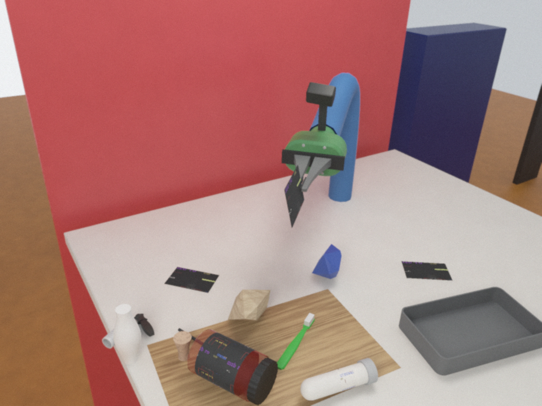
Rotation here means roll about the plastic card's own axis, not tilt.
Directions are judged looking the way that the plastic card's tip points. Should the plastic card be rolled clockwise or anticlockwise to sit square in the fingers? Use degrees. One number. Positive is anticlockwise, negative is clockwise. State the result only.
13.3
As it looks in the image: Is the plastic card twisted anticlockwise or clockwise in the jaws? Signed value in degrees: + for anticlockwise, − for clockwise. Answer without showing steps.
13.3
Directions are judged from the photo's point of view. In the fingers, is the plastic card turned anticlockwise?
yes
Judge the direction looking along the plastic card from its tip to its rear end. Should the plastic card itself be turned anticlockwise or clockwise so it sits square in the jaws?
clockwise
